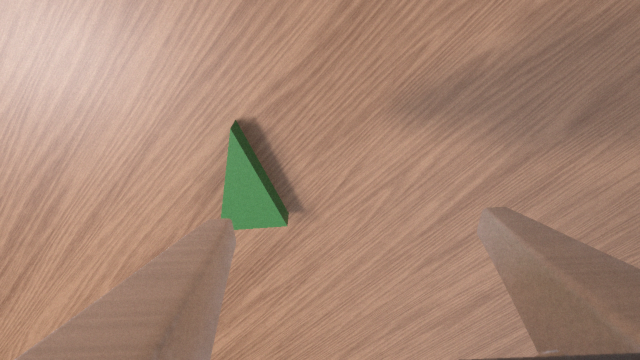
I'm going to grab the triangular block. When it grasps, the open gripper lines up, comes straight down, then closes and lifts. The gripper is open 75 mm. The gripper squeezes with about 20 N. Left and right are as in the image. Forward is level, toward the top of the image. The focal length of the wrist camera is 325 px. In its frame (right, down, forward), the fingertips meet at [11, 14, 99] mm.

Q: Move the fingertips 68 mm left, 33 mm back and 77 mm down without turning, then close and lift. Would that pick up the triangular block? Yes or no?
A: Yes
